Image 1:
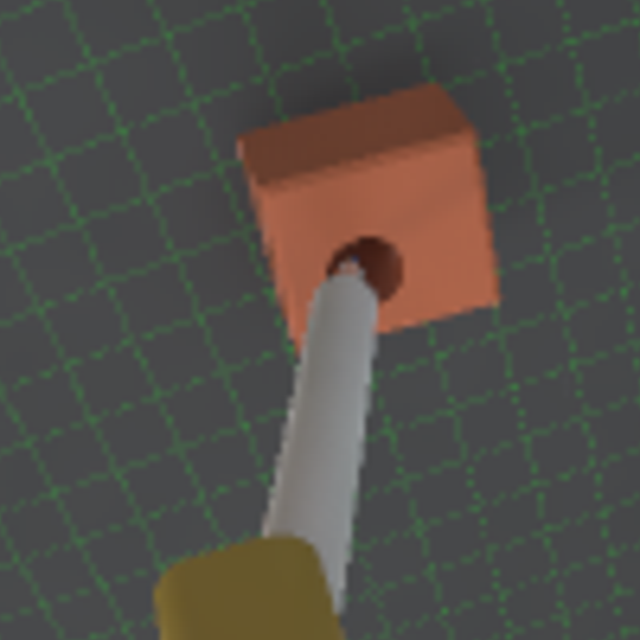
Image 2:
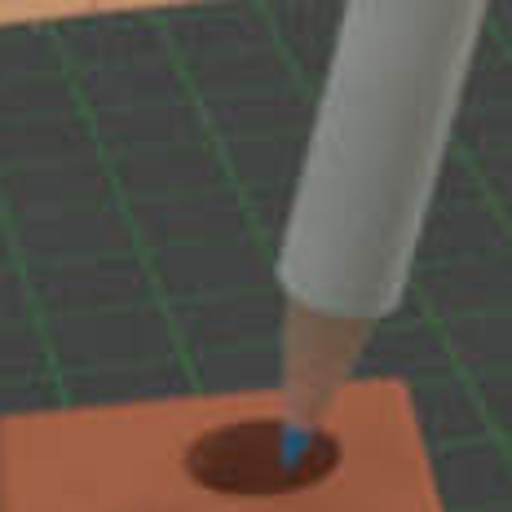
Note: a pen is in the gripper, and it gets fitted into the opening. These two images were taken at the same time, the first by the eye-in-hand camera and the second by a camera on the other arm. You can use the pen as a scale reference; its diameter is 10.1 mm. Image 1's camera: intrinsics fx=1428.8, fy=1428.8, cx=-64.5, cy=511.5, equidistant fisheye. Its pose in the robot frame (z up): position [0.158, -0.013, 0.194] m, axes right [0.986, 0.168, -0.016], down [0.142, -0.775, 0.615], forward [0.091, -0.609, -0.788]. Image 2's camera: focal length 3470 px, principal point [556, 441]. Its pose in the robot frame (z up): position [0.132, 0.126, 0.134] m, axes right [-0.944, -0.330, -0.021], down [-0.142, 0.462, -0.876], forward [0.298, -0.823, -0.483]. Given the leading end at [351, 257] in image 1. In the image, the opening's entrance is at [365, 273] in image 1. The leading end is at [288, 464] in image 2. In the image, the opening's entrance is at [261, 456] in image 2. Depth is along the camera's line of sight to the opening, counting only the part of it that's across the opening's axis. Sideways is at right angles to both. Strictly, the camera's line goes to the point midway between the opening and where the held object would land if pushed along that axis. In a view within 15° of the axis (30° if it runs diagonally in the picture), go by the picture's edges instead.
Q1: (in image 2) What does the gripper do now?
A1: Swing the pen's back end 16° left and 8° to the far side, pivoting on its leading end. Shift the pen 2 mm left and 4 mm to the far side. Then guide it straight in.
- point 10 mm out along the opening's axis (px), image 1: [379, 303]
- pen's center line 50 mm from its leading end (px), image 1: [329, 403]
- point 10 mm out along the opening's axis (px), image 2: [254, 352]
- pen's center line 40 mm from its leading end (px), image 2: [401, 58]
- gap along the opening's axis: 2 mm
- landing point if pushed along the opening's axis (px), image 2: [289, 480]
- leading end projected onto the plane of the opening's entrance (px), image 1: [349, 253]
